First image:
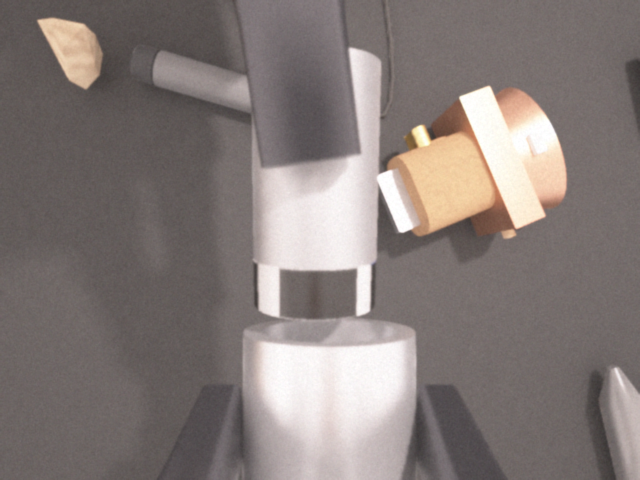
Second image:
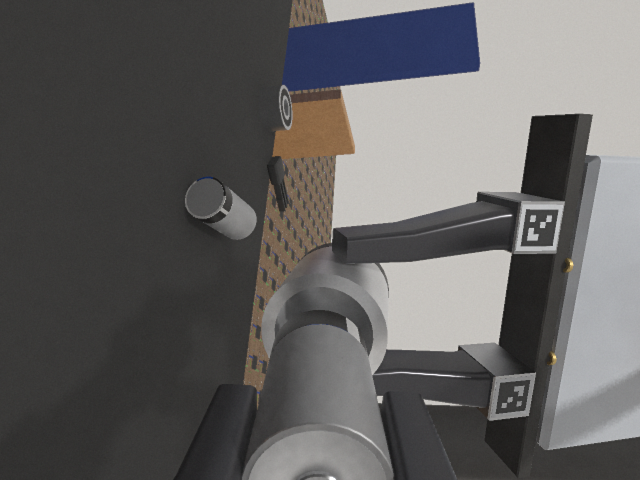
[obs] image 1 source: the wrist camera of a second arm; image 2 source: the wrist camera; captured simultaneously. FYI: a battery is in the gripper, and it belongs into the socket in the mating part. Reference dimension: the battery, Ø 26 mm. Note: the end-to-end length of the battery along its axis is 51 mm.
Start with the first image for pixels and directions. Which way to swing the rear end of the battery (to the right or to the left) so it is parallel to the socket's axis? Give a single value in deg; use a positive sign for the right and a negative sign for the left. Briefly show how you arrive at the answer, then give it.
Leading end at [314, 303]
20 mm back along its center line: [315, 211]
If it were straight, that would be at [314, 211]
The difference has a component of 0.9 px to the right
At about 4.67 px/mm, that's 0.9 / 4.67 = 0.2 mm
Its rear end leans asin(0.2 / 20) = 1° that way, so its leading end points to the left
Final answer: -1
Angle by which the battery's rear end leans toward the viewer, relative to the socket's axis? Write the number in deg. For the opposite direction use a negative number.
9
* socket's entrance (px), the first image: [329, 329]
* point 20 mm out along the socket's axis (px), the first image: [329, 237]
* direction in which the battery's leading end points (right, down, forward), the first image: [-0.01, 0.99, 0.12]
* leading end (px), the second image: [319, 353]
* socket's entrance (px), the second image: [323, 334]
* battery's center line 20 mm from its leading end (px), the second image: [318, 393]
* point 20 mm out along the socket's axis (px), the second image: [310, 369]
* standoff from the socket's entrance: 5.6 mm
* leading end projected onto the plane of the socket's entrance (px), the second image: [322, 344]
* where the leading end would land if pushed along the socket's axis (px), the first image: [314, 329]
